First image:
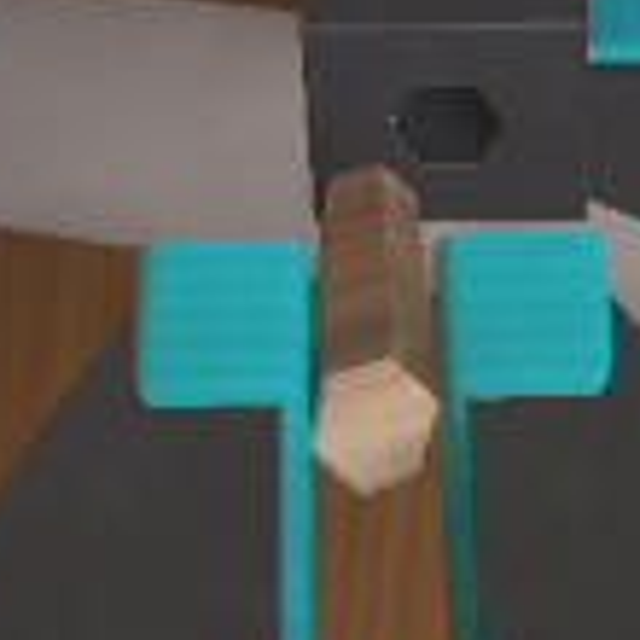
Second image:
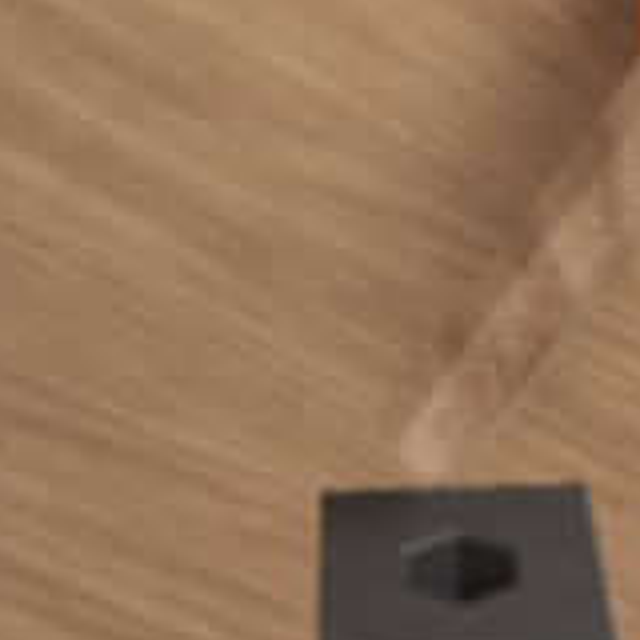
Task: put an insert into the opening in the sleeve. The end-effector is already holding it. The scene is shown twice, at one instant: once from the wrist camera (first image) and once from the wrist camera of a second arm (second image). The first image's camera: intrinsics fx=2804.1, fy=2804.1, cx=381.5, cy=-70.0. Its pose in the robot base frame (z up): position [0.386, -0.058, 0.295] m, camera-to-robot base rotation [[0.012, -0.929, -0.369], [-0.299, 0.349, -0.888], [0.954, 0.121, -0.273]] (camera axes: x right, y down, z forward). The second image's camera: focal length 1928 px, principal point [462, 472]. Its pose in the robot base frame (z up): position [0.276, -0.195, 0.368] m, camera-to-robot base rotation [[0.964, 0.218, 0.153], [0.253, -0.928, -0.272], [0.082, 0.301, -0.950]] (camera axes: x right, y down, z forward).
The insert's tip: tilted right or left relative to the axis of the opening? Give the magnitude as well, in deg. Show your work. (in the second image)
Tip at [416, 451]
20 mm back along its center line: [582, 232]
If it were straight, that would be at [411, 182]
The difference has a component of 171.2 px right
At about 15.75 px/mm, that's 171.2 / 15.75 = 10.9 mm
Its rear end leans asin(10.9 / 20) = 33° that way, so its tip points left
Answer: 33 degrees left
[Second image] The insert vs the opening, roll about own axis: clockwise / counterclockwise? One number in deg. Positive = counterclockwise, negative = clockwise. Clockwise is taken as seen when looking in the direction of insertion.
15
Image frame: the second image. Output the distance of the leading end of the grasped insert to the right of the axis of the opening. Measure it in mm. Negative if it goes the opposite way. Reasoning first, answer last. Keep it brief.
Tip at [416, 451], opening at [461, 565]
Gap along the axis ≈ 5.7 mm
Pushed straight in, it lands at [418, 520]
Its miss has a component of 42.4 px left
Scale that way ≈ 14.46 px/mm
Offset = 42.4 / 14.46 = 2.9 mm
Answer: -2.9
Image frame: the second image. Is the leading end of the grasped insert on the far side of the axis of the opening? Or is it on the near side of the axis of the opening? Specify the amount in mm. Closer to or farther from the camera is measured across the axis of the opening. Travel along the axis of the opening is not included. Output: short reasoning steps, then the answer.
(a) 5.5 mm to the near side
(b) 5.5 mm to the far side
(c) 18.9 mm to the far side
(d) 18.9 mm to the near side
The second image: tip at [416, 451], opening at [461, 565]
The first image: tip at [368, 210], opening at [447, 128]
Let g be the gap along the axis, d the offset away from the second image's camera, and s the offset to the right in the second image
s ≈ -2.9 mm
In the second image it looks 7.8 mm out along the axis: 0.82 g + 0.58 d + 0.01 s = 7.8
In the first image it looks -5.5 mm across the axis (right is positive): -1.0 d - 0.01 s = -5.5
Solving: g = 5.6 mm, d = 5.5 mm
Answer: b
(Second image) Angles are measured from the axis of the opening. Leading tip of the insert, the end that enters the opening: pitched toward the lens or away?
Away
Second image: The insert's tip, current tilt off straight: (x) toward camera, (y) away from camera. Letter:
y
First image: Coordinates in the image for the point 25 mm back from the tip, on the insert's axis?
[370, 279]
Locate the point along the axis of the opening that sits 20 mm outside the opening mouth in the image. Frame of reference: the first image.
[442, 324]
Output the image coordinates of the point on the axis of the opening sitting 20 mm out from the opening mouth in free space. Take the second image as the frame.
[459, 303]
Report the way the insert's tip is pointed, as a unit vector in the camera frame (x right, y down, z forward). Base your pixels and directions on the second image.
[-0.54, 0.69, 0.48]
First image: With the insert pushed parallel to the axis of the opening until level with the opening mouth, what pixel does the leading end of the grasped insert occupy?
[371, 156]
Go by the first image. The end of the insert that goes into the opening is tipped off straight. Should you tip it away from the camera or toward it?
toward
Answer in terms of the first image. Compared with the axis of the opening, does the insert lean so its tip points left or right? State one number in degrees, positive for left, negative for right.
1
